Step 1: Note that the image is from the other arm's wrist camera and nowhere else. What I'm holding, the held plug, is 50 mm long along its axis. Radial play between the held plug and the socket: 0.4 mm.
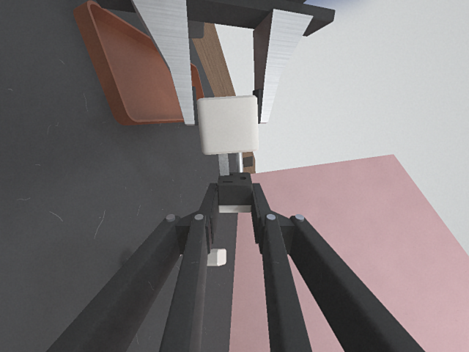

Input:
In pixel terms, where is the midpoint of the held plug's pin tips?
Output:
(231, 173)

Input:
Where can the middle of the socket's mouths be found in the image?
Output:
(234, 178)

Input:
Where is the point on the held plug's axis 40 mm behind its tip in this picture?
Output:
(227, 115)

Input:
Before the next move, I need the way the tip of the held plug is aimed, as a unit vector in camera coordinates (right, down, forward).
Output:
[0.07, 0.97, 0.25]

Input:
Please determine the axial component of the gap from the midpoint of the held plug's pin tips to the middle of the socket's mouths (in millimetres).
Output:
4.9 mm

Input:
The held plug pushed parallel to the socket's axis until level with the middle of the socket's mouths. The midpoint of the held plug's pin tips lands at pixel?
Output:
(231, 179)

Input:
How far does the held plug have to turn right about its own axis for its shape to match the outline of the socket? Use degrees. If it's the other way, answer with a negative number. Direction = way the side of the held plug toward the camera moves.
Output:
-3

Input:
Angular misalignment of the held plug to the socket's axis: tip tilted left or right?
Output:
Right

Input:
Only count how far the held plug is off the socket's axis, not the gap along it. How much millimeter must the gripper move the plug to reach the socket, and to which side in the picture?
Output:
2.2 mm to the right

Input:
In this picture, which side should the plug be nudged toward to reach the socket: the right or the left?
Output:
It should be nudged toward the right.

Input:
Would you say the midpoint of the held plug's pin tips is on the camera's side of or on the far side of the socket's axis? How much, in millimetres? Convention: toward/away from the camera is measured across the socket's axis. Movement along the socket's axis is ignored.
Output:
Camera's side, 1.6 mm

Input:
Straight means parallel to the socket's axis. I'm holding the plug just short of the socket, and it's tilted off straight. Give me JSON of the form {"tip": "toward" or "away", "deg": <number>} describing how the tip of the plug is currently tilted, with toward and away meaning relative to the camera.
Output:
{"tip": "toward", "deg": 10}
